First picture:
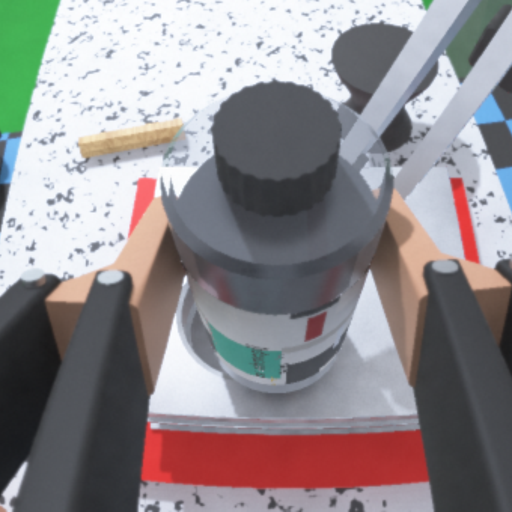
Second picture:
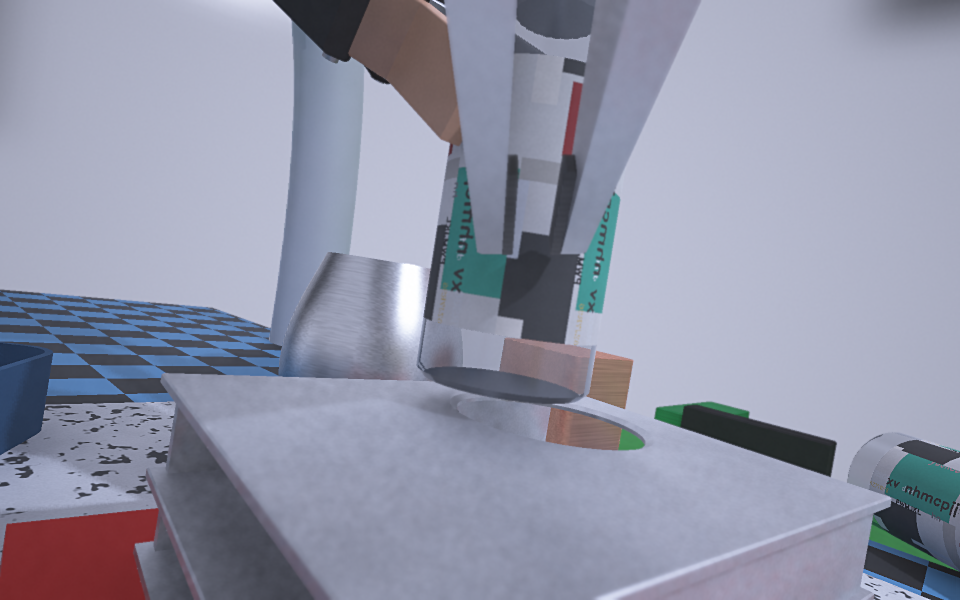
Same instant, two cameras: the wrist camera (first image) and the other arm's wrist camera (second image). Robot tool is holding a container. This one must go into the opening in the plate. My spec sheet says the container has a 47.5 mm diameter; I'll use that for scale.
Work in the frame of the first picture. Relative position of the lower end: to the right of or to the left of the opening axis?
Right
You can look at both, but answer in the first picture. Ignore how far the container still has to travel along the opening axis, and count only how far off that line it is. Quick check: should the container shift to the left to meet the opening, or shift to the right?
It should shift to the left.
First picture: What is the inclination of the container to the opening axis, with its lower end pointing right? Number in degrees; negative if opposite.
-1
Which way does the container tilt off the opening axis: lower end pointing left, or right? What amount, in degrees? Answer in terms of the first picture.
Left, 1°
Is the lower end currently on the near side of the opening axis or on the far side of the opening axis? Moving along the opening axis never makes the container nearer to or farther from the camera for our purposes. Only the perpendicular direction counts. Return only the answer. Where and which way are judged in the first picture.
Near side
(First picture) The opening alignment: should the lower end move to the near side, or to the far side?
Far side
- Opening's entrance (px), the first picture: (248, 311)
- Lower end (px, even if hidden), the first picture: (276, 330)
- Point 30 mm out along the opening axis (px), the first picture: (242, 279)
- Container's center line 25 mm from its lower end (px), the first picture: (276, 305)
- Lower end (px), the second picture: (501, 383)
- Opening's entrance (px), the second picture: (549, 416)
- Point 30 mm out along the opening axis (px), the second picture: (568, 308)
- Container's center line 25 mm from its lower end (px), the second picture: (515, 293)
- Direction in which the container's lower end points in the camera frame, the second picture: [-0.15, 0.99, 0.03]
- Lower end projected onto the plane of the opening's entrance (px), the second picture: (497, 407)
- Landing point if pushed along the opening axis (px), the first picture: (276, 336)
